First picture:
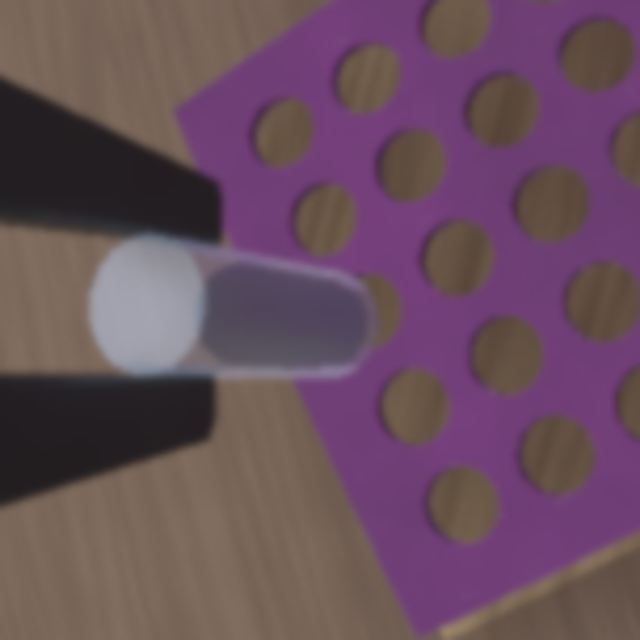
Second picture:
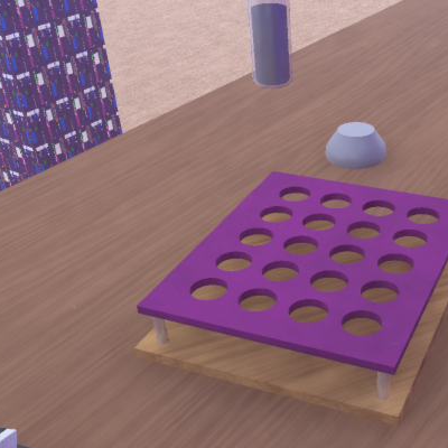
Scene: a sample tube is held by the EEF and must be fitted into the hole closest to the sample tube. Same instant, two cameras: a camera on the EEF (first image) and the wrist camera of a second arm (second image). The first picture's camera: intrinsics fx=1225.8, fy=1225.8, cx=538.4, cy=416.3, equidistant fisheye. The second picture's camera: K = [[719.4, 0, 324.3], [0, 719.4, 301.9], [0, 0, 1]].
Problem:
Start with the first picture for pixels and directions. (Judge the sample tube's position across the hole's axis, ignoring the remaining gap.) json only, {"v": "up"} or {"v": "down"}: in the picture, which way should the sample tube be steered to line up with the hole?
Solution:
{"v": "down"}
